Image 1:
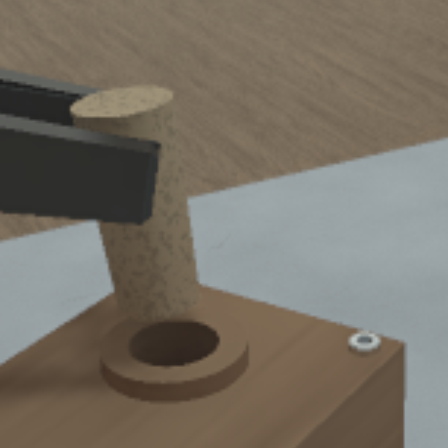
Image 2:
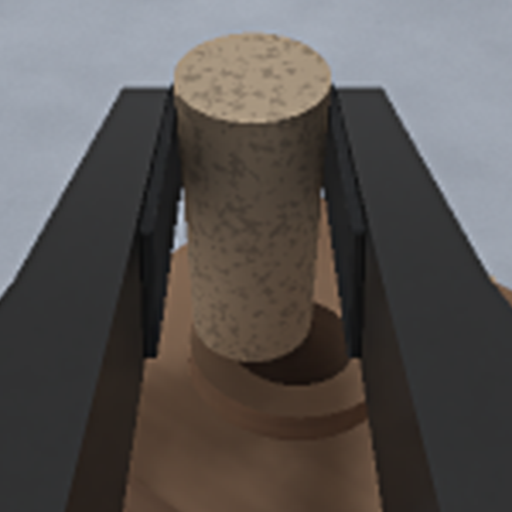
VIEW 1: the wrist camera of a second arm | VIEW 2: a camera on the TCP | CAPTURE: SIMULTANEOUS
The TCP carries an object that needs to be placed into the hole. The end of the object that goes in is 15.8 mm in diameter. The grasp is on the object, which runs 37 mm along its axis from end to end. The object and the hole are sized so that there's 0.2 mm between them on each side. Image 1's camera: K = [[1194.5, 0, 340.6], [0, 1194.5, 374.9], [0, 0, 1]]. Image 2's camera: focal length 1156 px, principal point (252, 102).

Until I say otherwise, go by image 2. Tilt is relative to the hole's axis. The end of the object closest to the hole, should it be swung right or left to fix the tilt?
It should be swung left.

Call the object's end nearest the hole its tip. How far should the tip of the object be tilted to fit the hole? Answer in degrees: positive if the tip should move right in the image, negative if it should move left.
-3°

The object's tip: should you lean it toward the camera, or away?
toward

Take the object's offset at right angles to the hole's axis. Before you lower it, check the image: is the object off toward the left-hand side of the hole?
Yes

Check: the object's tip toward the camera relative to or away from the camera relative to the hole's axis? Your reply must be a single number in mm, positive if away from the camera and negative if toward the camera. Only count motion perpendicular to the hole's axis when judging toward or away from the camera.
-2

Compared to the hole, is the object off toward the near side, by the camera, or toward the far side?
Toward the near side, 2 mm.

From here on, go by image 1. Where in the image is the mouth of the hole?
(173, 342)

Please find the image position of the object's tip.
(159, 301)

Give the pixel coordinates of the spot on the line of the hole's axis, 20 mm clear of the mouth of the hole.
(162, 241)

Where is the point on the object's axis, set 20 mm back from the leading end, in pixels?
(139, 196)

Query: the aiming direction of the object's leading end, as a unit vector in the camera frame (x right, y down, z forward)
[0.09, 0.87, 0.49]

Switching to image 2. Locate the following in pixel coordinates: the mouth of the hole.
(291, 339)

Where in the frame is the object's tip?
(252, 316)

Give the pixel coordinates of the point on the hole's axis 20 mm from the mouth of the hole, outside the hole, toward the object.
(304, 216)

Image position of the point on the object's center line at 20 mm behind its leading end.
(252, 194)

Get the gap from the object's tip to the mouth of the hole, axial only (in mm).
6

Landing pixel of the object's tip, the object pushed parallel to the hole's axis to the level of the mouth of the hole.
(249, 349)

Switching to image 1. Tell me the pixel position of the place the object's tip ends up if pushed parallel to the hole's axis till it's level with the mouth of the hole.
(162, 328)
